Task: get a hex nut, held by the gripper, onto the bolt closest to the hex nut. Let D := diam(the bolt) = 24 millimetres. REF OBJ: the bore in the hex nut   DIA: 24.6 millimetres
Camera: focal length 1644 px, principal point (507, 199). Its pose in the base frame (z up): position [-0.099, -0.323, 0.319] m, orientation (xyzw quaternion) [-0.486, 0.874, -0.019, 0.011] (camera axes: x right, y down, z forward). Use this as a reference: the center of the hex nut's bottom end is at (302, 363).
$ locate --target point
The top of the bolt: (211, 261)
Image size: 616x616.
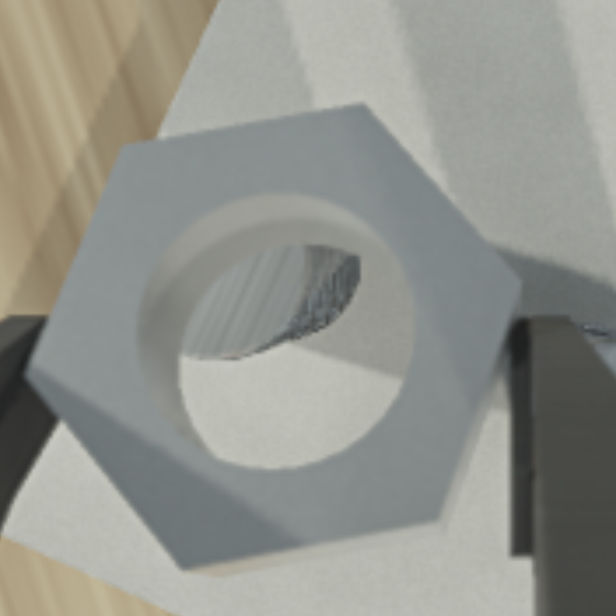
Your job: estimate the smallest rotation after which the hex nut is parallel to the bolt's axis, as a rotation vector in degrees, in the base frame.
[-7, -10, 0]
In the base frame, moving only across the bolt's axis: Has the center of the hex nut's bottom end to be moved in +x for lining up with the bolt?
Yes
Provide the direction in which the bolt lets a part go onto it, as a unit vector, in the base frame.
[0.00, 0.00, -1.00]
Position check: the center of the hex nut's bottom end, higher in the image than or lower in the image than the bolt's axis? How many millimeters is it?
10.4 mm lower
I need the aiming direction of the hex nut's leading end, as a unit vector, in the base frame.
[-0.17, 0.12, -0.98]
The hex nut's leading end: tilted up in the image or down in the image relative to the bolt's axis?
Down
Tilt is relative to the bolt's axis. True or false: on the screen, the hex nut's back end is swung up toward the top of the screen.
True
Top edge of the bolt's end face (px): (212, 168)
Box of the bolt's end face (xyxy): [118, 168, 304, 354]
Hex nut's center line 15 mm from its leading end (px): (283, 338)
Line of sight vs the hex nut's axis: 11 degrees
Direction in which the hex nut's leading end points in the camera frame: [-0.01, 0.25, 0.97]
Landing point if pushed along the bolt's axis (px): (330, 351)
